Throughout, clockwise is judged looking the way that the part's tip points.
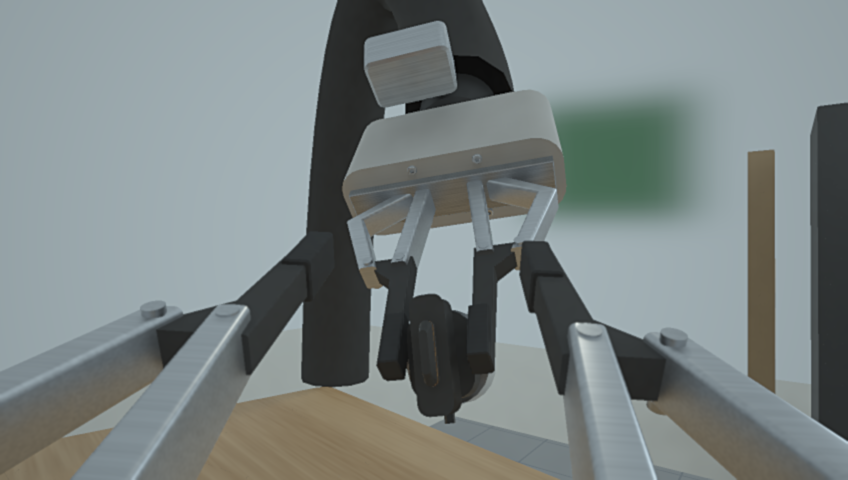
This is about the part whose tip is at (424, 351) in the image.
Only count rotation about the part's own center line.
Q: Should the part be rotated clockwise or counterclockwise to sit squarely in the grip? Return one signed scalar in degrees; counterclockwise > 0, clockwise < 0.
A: 2
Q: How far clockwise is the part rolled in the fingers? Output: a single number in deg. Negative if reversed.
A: 2
